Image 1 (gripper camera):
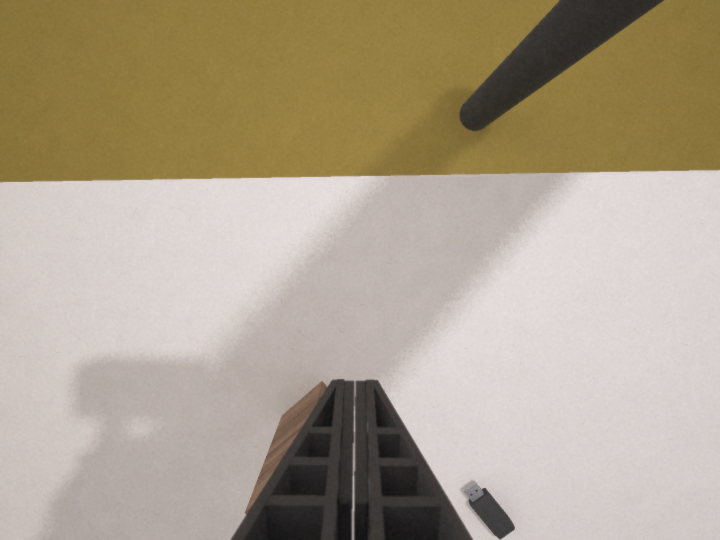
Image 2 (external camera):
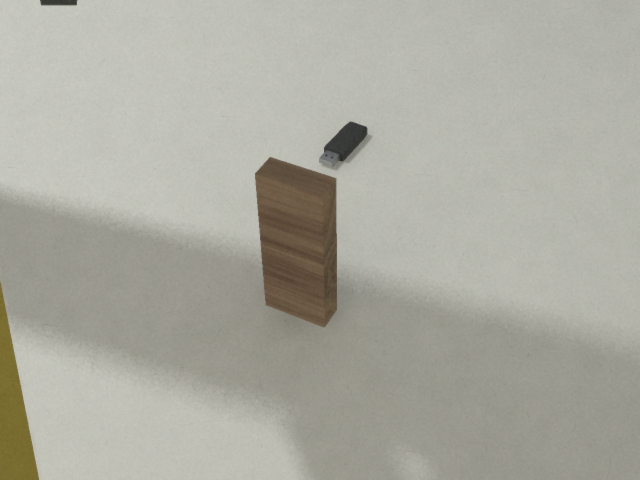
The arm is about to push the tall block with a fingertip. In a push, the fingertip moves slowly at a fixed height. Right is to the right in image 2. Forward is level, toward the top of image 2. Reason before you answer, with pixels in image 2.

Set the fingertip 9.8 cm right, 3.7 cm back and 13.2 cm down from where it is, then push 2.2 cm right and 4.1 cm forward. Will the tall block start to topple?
Center of mass: (298, 246)
Path: (271, 249) to (311, 199)
The push is 9.0 cm up, and the edge of the base is 0.9 cm past the center of mass.
Tipping takes table friction over about 0.1, and most tables have more.
Answer: Yes
